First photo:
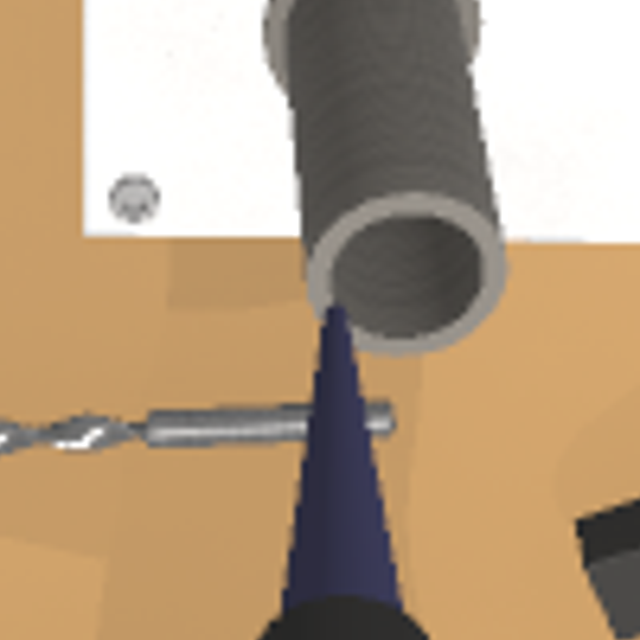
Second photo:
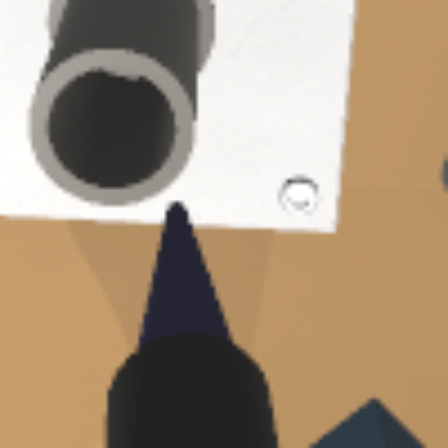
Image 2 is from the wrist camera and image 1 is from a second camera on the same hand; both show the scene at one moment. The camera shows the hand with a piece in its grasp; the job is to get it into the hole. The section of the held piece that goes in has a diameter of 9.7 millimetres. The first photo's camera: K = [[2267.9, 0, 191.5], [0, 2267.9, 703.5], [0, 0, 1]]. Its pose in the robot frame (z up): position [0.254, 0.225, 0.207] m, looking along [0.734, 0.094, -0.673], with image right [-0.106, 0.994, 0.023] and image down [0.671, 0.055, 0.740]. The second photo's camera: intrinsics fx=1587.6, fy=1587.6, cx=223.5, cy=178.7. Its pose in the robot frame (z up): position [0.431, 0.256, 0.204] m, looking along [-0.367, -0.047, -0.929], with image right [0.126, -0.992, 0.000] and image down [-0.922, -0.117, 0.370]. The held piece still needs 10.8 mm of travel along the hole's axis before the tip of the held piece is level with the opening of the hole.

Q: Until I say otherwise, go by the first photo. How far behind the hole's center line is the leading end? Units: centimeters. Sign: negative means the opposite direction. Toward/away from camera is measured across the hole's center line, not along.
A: -0.6

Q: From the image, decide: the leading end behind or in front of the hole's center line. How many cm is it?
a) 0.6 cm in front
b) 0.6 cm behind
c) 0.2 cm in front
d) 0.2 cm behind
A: a

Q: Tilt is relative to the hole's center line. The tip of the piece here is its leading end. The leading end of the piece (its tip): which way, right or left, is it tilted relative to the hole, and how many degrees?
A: Right, 3°

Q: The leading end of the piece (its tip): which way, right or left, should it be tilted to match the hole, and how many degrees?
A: Left, 3°
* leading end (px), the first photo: (335, 312)
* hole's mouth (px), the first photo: (406, 277)
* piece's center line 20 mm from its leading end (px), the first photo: (338, 474)
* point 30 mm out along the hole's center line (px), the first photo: (439, 510)
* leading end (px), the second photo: (176, 210)
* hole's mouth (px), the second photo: (111, 128)
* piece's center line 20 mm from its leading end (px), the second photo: (182, 296)
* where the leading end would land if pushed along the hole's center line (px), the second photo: (179, 171)
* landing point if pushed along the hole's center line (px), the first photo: (327, 234)
